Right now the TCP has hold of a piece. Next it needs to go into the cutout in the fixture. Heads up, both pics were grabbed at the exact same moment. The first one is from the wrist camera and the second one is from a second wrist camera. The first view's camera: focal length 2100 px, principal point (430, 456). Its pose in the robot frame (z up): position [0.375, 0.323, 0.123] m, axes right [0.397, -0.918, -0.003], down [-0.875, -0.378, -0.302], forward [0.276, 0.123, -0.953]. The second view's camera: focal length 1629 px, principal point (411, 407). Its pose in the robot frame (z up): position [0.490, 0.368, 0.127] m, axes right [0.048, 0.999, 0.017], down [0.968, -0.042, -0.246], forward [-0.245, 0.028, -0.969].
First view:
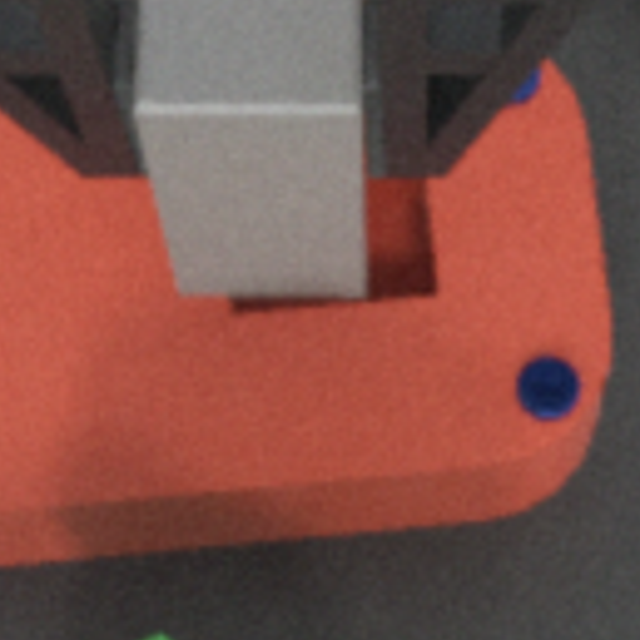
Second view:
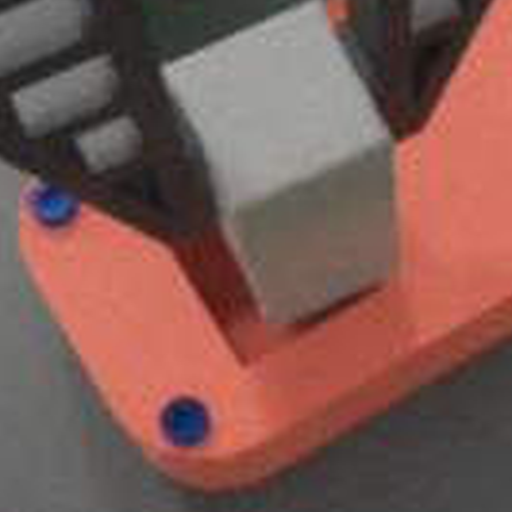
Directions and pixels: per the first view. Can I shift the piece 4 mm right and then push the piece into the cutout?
No. Turn the piece 5.6° counterclockwise, as seen from its tail end. Then make that move, and push it straight in.
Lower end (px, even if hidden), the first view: (274, 212)
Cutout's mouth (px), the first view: (326, 209)
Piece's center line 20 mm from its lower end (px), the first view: (260, 98)
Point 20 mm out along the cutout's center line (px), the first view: (312, 91)
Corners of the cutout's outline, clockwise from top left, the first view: (216, 125), (419, 107), (439, 296), (230, 315)
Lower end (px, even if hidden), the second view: (306, 240)
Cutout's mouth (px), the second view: (271, 262)
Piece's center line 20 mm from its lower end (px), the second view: (289, 163)
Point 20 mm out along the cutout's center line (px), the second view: (256, 188)
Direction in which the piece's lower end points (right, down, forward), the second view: [0.01, 0.25, 0.97]
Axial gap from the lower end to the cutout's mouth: 0 mm
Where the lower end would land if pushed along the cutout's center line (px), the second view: (306, 242)
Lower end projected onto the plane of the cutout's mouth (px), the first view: (274, 214)
